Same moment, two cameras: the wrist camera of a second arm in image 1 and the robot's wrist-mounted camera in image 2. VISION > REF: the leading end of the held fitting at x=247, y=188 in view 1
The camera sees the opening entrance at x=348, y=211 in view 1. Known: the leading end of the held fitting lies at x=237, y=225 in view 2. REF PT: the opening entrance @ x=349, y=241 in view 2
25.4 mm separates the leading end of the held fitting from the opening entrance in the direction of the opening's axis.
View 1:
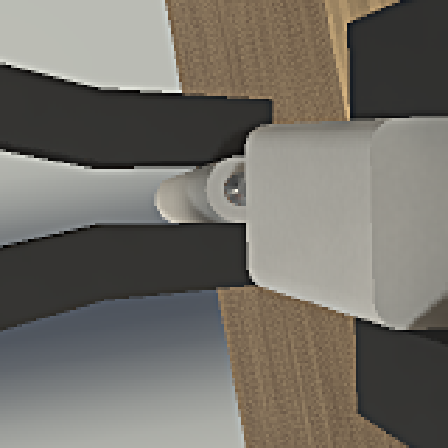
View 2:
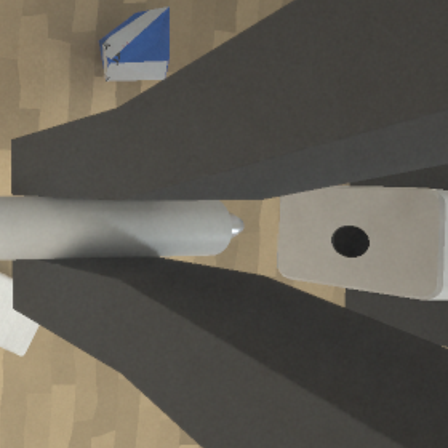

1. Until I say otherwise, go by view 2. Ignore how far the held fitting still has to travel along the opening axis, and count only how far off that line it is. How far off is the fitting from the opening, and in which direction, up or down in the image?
1.4 mm up

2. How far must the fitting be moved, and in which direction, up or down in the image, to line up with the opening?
1.4 mm down
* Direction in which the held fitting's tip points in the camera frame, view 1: [-0.05, -0.09, -0.99]

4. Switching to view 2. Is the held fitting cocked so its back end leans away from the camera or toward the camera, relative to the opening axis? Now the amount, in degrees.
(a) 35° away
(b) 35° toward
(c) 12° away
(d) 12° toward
c

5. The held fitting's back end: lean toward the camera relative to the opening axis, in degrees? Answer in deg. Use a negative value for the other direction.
-12
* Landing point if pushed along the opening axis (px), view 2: x=349, y=232

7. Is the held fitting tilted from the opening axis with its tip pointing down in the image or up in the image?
Up
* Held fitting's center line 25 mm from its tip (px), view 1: x=212, y=193
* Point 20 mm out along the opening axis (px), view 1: x=265, y=201
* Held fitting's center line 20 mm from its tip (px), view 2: x=108, y=226
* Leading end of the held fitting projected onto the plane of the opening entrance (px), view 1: x=348, y=197
